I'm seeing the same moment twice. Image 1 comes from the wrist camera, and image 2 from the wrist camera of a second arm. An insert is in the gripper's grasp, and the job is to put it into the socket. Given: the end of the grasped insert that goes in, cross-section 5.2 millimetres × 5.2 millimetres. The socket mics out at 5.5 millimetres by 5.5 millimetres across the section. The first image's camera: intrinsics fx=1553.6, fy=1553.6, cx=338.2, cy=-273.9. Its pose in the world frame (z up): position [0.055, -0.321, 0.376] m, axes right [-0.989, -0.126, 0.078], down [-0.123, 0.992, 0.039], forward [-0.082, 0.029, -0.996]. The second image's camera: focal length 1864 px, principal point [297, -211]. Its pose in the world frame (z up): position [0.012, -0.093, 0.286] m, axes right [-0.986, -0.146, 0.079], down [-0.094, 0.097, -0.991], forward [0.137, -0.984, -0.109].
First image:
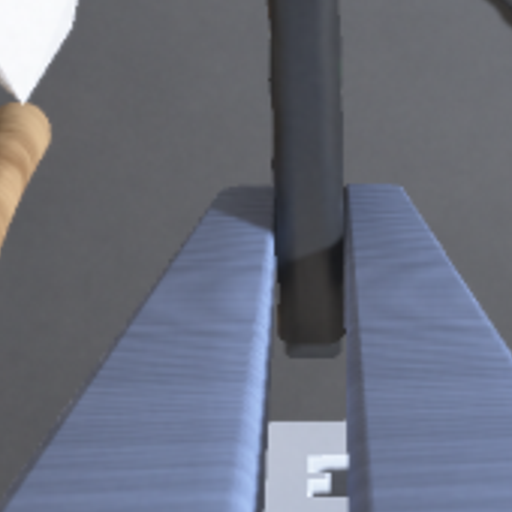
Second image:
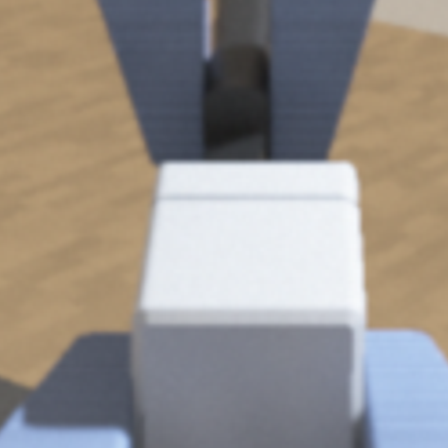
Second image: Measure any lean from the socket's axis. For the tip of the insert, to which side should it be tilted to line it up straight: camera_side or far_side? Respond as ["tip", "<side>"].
["tip", "camera_side"]
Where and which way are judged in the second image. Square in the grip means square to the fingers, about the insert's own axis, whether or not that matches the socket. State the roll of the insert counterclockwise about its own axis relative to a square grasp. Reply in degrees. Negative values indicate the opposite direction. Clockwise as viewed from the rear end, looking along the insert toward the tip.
0
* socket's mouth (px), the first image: [339, 475]
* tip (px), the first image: [313, 343]
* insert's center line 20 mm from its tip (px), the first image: [308, 152]
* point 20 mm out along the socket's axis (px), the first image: [335, 284]
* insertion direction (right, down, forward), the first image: [0.02, 0.98, 0.18]
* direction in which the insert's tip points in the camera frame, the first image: [0.02, 0.97, 0.25]
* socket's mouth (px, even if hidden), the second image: [255, 254]
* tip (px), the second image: [234, 180]
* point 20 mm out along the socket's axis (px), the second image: [260, 150]
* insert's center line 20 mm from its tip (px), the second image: [241, 80]
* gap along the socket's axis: 14 mm
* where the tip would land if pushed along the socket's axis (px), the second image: [229, 255]
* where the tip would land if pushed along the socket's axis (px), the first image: [316, 475]
